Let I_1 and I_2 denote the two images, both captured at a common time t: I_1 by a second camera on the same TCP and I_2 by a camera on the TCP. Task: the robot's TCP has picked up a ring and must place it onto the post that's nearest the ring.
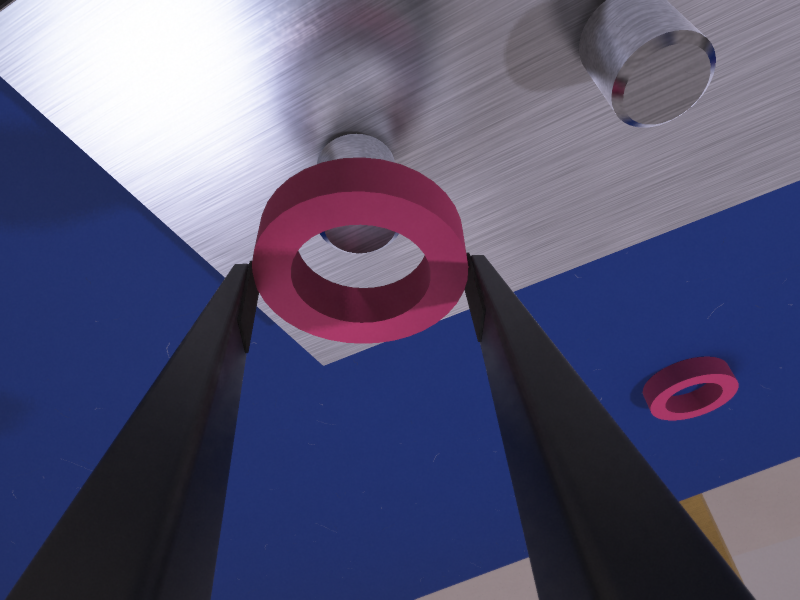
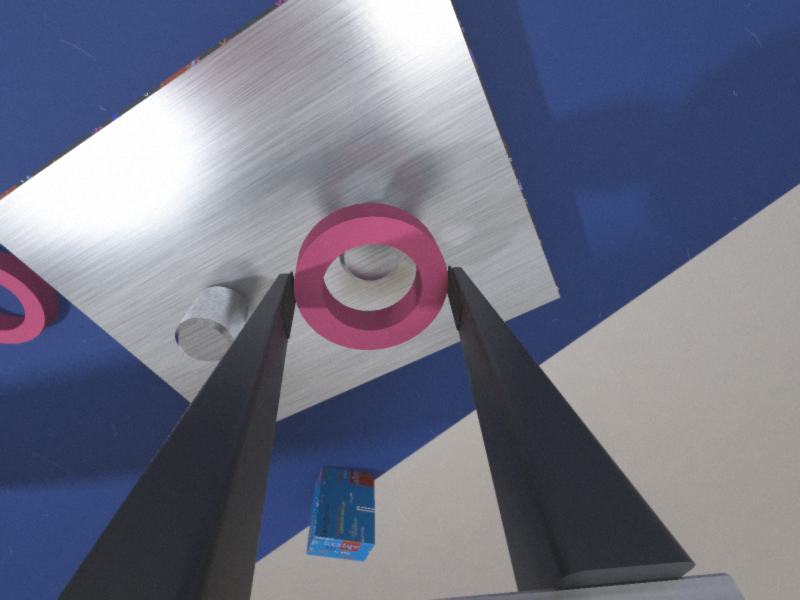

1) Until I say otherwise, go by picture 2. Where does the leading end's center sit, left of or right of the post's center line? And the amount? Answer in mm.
0.0 mm
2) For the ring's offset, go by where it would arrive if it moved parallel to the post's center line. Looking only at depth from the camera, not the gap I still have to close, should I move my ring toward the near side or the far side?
Toward the near side.
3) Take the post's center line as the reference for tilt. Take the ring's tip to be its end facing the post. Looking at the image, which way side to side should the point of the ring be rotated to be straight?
Right
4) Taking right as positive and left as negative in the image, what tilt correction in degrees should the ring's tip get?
4.2°
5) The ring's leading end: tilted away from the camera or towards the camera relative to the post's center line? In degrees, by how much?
0.3° away
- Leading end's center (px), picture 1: x=362, y=243
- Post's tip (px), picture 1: x=360, y=226
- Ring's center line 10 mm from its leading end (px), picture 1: x=361, y=270
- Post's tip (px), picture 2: x=370, y=258
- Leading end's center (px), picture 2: x=370, y=272
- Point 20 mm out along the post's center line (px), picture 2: x=370, y=285
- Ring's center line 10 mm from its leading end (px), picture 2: x=372, y=286
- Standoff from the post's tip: 8.1 mm
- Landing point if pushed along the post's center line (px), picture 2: x=370, y=261
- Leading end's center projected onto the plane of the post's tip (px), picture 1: x=360, y=222
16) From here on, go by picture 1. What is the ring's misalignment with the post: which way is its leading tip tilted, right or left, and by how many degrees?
Right, 4.2 degrees
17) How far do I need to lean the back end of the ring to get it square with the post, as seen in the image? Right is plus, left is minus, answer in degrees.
4.2°
